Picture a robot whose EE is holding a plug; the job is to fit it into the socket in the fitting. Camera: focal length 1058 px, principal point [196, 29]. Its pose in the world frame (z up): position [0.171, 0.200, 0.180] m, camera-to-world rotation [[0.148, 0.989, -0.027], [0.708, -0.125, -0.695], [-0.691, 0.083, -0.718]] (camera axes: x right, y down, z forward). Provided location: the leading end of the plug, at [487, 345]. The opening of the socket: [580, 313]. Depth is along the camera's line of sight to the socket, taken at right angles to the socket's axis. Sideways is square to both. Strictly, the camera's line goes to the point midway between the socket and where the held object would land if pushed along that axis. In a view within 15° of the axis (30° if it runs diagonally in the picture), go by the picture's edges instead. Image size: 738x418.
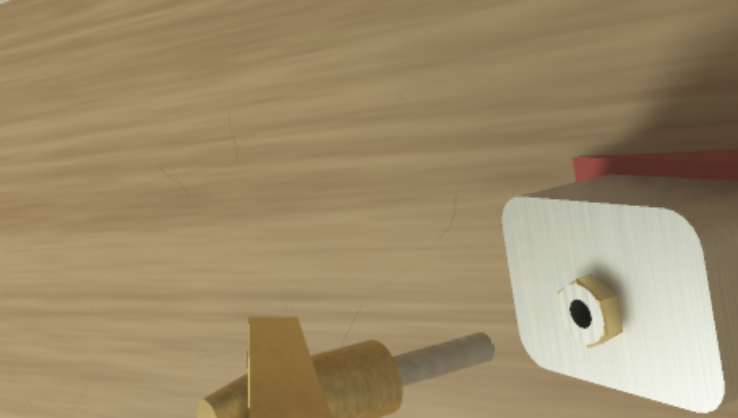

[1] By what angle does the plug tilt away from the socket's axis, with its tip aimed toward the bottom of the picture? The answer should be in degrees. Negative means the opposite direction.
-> 1

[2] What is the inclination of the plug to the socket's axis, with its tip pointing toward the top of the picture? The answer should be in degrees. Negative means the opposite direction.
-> -1

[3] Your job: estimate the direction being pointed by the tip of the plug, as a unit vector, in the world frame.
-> [0.03, 0.35, -0.94]

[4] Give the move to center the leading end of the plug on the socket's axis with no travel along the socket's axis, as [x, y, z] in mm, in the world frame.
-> [1.5, -4.5, -1.7]

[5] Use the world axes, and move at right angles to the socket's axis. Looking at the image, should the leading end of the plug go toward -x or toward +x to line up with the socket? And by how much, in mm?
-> 1.5 mm +x

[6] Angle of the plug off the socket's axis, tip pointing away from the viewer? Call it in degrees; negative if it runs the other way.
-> 1

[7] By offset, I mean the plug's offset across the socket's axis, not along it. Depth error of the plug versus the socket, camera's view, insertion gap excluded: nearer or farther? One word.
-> nearer

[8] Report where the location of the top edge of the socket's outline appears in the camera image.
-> [574, 299]

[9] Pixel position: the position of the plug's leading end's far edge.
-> [481, 347]

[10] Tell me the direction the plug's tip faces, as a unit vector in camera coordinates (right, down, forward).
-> [0.90, -0.09, 0.43]

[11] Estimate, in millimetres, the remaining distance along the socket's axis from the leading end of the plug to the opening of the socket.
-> 21.8 mm

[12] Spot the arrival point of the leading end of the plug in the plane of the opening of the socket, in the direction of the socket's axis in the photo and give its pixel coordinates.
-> [603, 308]

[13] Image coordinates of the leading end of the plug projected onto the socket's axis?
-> [466, 350]

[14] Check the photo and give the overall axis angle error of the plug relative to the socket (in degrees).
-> 2
